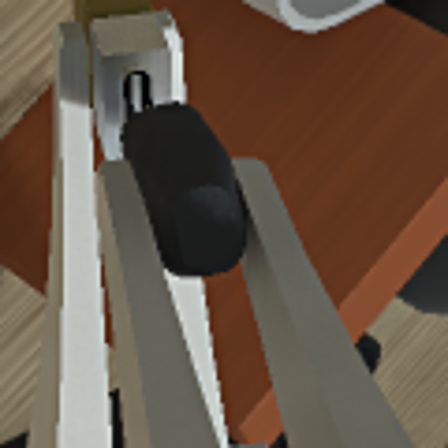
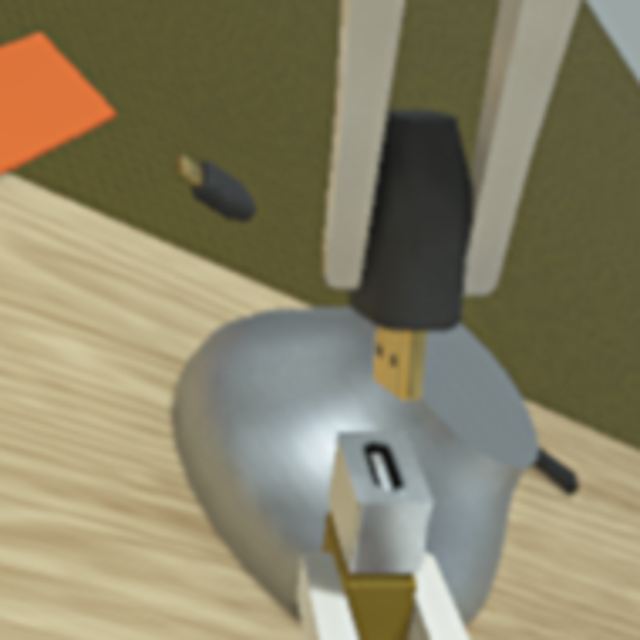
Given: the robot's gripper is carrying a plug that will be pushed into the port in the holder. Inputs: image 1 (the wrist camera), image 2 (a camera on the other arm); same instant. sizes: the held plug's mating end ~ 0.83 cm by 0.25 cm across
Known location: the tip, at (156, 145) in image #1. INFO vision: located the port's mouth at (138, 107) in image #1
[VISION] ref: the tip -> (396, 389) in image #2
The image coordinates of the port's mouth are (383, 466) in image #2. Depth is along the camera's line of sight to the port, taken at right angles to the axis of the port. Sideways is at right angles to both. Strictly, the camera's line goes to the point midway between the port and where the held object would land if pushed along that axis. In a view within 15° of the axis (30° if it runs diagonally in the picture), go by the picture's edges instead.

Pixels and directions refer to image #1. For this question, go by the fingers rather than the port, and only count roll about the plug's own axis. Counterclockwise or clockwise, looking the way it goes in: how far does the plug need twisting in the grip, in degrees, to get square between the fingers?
clockwise, 14.2 degrees

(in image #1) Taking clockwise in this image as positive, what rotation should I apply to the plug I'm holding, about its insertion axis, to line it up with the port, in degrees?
+7.5°

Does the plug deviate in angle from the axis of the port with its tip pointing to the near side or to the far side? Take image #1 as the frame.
far side

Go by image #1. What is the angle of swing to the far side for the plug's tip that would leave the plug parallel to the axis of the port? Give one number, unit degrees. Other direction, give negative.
-14.1

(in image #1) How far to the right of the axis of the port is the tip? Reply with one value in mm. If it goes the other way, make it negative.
0.4
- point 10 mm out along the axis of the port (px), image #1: (155, 158)
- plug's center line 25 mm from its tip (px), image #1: (206, 229)
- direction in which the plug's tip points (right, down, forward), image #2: [-0.01, 0.94, 0.33]
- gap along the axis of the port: 8.3 mm
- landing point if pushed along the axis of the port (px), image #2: (385, 463)
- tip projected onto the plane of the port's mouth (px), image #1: (141, 103)
